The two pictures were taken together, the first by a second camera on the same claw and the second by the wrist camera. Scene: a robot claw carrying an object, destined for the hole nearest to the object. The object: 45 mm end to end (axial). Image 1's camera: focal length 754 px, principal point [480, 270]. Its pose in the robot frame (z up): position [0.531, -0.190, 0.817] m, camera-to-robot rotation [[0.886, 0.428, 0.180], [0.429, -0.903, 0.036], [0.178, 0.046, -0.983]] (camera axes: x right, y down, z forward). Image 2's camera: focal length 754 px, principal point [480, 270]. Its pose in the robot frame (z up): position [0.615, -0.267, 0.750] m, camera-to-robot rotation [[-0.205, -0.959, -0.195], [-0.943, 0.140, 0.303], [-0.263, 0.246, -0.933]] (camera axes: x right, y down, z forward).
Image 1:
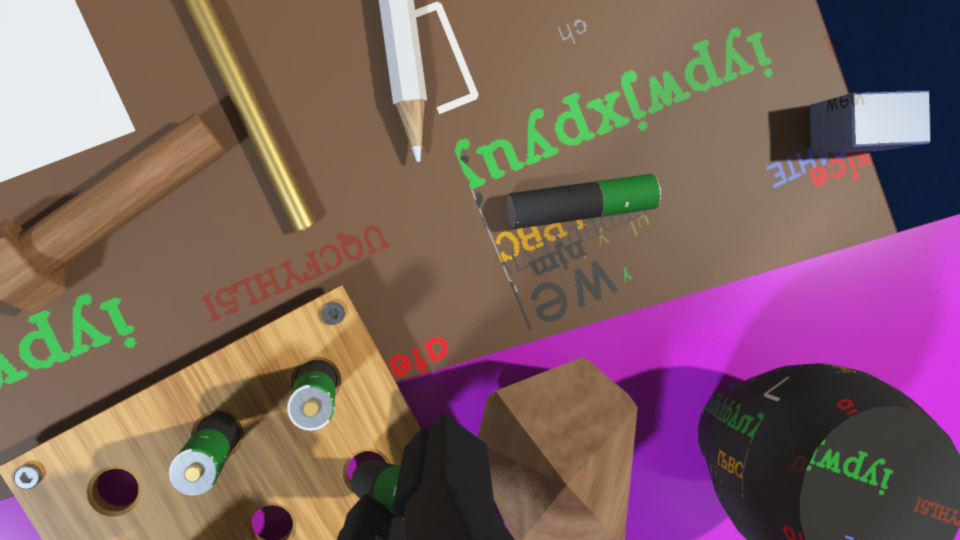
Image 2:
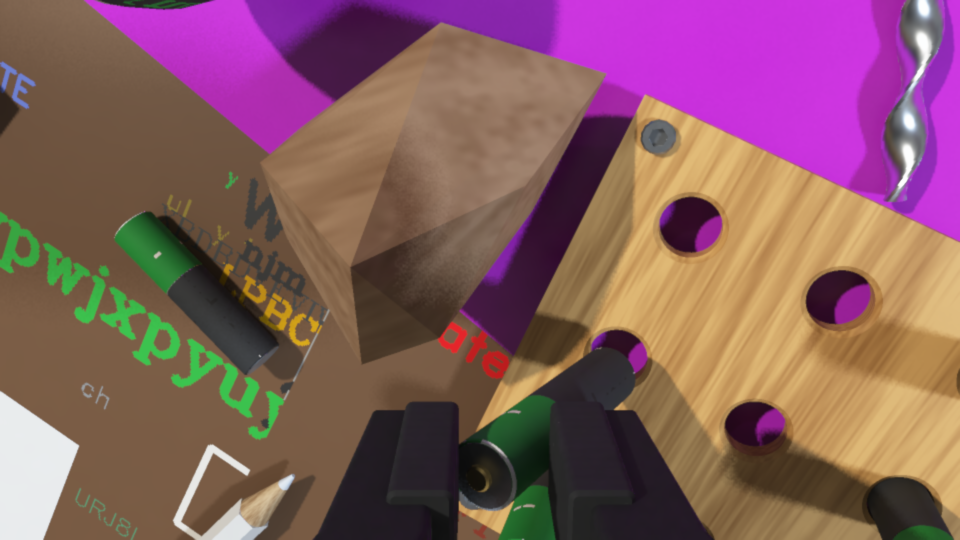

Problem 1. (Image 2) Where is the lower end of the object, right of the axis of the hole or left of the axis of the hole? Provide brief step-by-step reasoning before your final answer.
Leading end at [609, 374], hole at [617, 358]
Gap along the axis ≈ 8.4 mm
Pushed straight in, it lands at [613, 358]
Its miss has a component of 3.9 px left
Scale that way ≈ 5.26 px/mm
Offset = 3.9 / 5.26 = 0.7 mm
Answer: Left
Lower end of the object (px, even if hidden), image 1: [370, 480]
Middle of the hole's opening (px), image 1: [367, 472]
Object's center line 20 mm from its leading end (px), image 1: [389, 486]
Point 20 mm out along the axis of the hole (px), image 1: [370, 497]
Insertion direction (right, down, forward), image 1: [-0.18, -0.05, 0.98]
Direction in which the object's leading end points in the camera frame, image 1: [-0.36, 0.18, 0.92]
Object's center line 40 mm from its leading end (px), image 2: [496, 464]
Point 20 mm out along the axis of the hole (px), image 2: [606, 401]
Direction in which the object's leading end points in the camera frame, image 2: [0.53, -0.20, 0.82]
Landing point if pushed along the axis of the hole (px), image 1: [369, 470]
